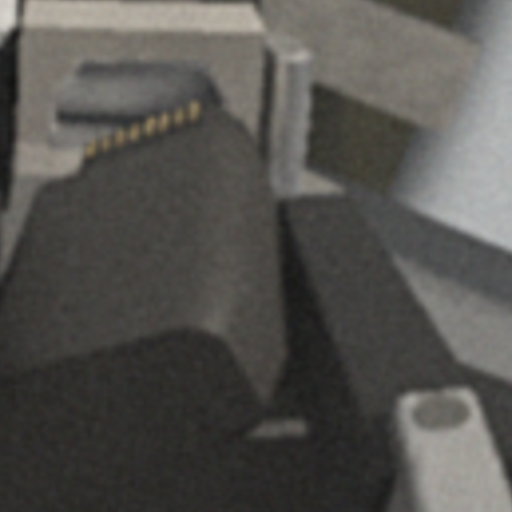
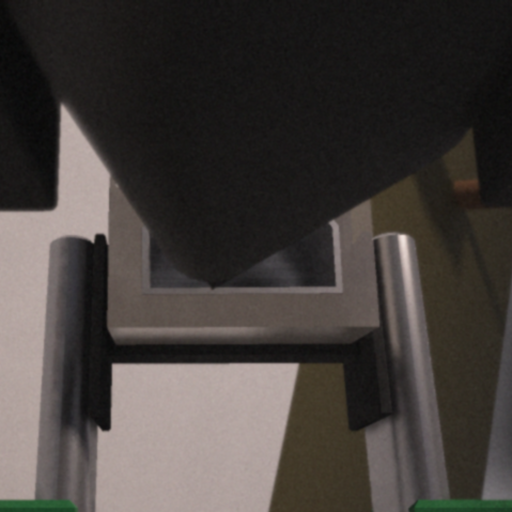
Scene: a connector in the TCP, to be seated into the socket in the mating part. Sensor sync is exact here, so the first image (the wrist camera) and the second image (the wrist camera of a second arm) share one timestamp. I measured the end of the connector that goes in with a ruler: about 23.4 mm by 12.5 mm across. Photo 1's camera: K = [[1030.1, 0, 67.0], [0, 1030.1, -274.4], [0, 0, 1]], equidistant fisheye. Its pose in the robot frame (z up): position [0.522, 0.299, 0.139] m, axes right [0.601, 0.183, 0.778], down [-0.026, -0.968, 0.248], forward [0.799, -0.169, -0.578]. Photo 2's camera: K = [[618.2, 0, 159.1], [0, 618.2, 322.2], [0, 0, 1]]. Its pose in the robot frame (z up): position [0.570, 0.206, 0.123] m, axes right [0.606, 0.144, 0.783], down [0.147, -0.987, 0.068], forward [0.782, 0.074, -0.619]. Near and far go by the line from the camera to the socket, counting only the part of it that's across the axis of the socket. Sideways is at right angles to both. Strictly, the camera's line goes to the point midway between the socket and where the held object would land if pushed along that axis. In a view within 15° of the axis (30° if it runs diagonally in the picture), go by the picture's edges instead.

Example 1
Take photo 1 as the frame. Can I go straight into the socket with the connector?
Not yet. Tilt the connector's rear end 9° right and 2° towards the camera, pivoting on its tip. Roll it 29° clockwise, as seen from its rear end. Shift the connector 2.2 mm left. Then slide it straight in.
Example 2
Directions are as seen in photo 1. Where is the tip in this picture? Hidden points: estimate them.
[164, 160]
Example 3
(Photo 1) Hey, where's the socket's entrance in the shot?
[139, 106]
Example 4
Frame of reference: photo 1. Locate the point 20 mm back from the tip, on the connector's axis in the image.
[150, 247]
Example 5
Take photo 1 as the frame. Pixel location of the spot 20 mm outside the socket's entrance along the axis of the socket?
[148, 168]
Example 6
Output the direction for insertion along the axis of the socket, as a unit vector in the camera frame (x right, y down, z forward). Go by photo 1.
[0.01, -0.05, 1.00]
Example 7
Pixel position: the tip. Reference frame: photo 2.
[280, 182]
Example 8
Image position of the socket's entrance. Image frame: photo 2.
[240, 238]
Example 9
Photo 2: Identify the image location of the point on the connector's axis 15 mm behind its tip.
[285, 116]
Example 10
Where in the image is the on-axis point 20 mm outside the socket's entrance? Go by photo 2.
[262, 171]
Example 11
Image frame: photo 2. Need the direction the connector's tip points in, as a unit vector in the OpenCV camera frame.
[0.17, 0.13, 0.98]
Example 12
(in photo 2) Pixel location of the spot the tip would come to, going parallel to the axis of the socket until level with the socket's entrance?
[257, 238]
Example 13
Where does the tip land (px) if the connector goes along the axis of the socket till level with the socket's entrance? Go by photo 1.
[155, 106]
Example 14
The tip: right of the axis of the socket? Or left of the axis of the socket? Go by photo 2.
right
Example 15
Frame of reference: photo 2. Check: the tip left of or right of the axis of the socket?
right
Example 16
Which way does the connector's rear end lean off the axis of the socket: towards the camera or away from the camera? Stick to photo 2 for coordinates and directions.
towards
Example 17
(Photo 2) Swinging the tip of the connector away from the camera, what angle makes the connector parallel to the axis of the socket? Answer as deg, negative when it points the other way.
-7
